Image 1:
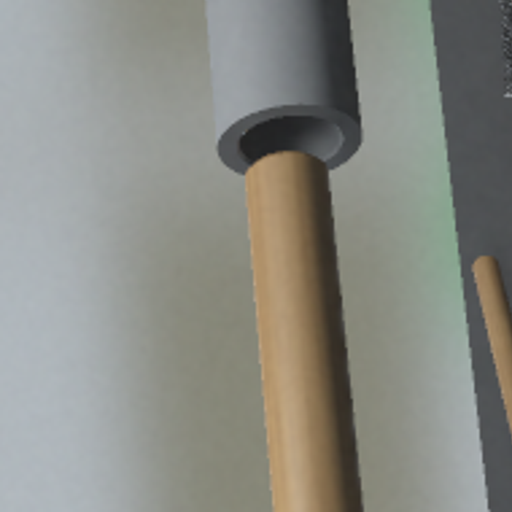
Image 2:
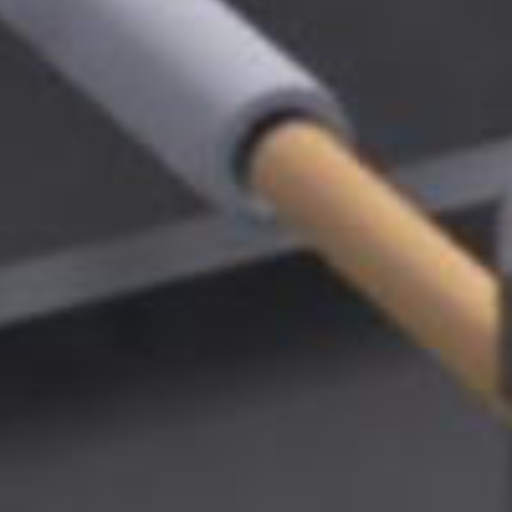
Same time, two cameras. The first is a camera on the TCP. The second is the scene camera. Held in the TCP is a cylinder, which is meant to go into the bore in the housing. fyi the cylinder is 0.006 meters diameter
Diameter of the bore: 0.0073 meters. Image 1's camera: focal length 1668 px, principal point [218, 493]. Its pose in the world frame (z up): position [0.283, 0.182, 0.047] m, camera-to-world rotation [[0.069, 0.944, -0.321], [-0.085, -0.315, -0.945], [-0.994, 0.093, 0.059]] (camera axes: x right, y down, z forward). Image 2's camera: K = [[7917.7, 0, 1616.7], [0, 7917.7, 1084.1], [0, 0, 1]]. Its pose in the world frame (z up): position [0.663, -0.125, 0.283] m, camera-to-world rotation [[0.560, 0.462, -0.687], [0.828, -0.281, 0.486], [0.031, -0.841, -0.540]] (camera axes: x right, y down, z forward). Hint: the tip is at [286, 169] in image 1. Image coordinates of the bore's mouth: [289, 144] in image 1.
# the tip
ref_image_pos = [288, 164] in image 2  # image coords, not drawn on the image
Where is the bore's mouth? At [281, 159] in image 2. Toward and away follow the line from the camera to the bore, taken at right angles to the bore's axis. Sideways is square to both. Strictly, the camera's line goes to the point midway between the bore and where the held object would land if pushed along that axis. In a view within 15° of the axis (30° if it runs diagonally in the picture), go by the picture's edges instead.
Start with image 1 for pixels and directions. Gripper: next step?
It's lined up and straight, so push it straight in.
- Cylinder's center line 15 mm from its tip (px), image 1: [304, 360]
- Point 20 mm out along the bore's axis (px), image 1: [314, 400]
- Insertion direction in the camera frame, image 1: [-0.07, -0.94, 0.32]
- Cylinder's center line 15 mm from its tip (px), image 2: [390, 253]
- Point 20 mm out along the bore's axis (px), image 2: [418, 276]
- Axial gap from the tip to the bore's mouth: 1.8 mm
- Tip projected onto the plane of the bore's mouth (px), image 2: [276, 154]
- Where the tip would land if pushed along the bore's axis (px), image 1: [284, 147]
